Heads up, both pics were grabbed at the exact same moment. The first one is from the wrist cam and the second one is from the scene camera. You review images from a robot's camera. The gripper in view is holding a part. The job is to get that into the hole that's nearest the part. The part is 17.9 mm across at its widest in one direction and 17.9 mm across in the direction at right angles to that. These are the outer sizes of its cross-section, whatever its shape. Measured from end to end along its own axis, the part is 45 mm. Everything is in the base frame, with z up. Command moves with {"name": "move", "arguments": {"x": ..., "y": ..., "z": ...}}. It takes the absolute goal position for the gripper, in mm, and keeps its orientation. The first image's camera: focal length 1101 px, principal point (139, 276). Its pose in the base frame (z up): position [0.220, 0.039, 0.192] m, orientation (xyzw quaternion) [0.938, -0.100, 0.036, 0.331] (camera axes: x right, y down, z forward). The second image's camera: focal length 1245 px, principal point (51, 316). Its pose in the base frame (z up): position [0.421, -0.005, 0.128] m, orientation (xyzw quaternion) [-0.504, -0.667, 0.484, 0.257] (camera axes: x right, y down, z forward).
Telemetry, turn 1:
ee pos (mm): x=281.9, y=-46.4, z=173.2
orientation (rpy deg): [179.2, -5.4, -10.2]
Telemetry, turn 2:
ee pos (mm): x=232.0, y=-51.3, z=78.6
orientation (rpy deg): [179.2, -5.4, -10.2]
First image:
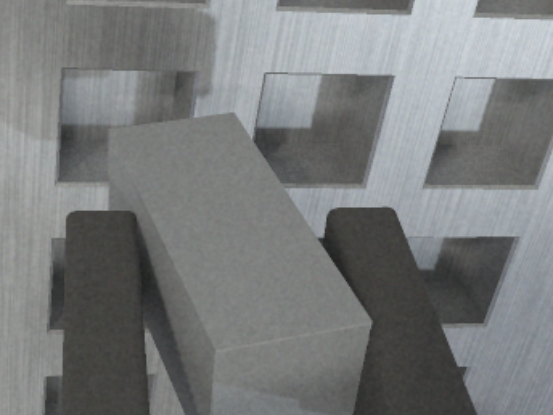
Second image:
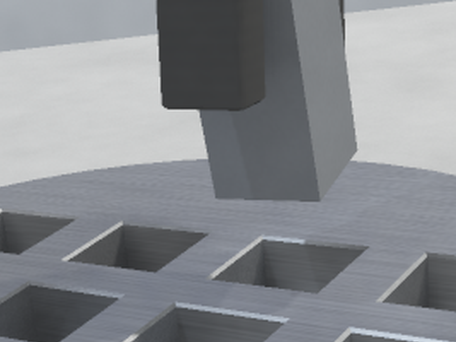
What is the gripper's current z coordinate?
78.6
